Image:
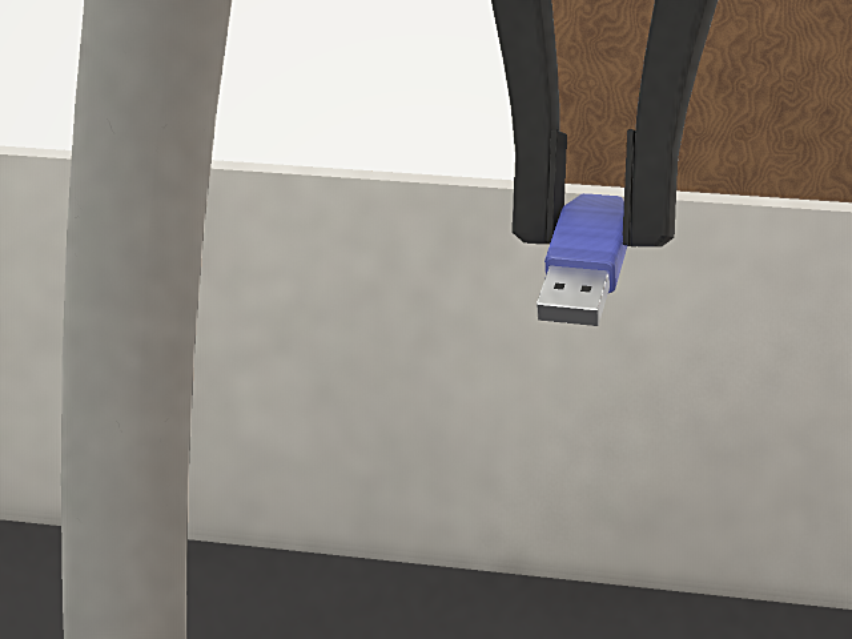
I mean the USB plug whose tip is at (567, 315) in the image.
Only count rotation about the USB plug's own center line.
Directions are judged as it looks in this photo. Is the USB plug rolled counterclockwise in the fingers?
No
